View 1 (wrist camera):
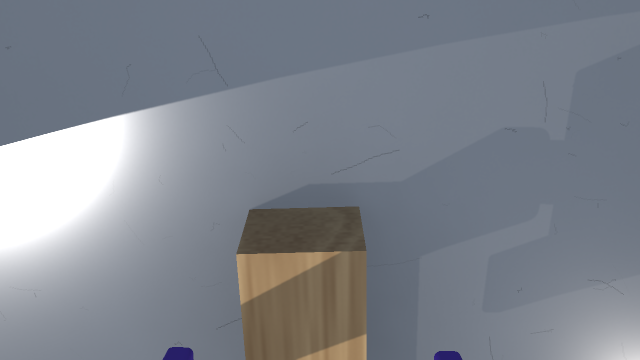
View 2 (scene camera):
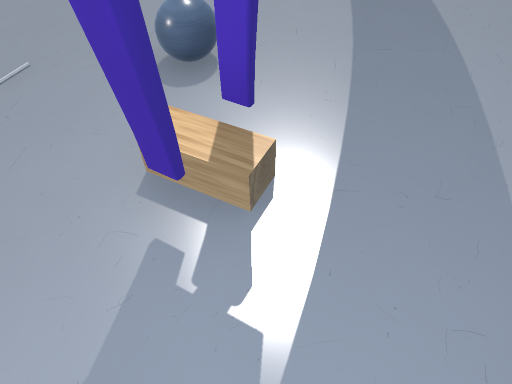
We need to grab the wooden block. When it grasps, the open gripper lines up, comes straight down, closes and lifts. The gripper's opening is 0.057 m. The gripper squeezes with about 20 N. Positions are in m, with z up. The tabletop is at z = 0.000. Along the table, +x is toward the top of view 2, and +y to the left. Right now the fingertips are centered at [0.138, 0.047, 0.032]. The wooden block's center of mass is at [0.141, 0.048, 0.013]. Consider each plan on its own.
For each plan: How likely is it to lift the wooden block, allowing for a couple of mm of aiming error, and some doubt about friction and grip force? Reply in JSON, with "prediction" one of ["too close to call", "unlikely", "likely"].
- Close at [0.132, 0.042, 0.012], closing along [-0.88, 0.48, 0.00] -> {"prediction": "likely"}
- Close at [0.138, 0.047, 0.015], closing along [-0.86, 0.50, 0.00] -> {"prediction": "likely"}
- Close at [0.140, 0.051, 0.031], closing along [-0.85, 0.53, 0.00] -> {"prediction": "unlikely"}
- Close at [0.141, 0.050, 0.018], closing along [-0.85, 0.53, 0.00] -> {"prediction": "likely"}
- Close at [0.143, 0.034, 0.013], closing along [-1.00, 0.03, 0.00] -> {"prediction": "too close to call"}
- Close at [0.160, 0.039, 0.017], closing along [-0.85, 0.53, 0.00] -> {"prediction": "unlikely"}
